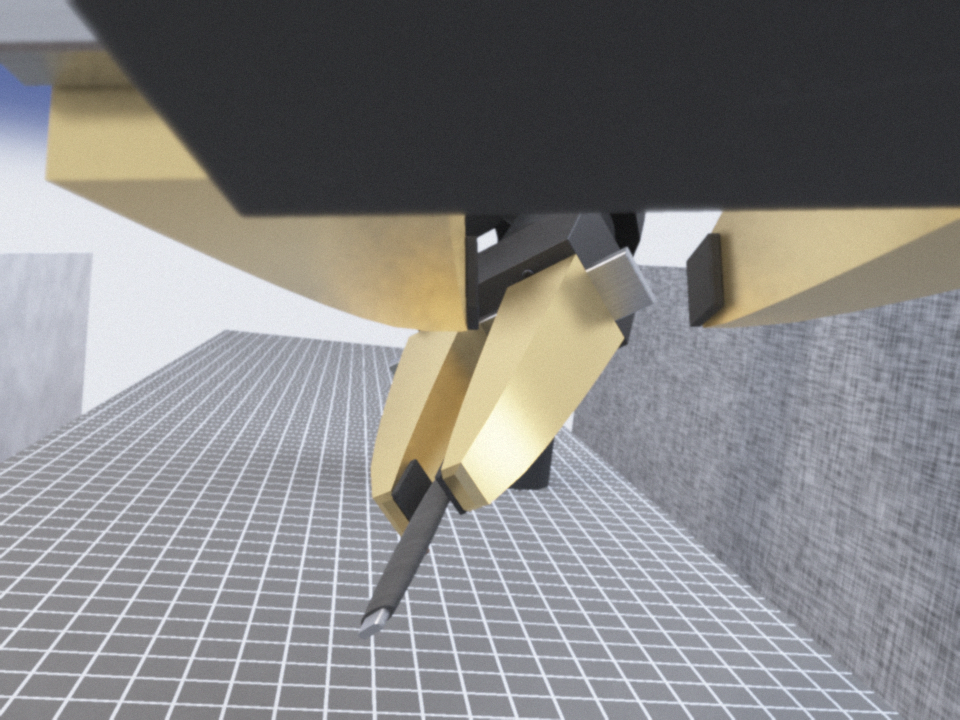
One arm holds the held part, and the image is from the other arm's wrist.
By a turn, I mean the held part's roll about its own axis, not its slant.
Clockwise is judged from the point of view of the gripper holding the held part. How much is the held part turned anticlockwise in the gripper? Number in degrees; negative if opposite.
-11

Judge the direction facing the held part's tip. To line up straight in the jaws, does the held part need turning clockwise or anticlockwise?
clockwise

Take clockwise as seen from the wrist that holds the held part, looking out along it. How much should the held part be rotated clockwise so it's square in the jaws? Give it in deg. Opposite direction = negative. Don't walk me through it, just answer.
-11

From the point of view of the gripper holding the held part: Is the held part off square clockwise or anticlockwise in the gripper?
clockwise
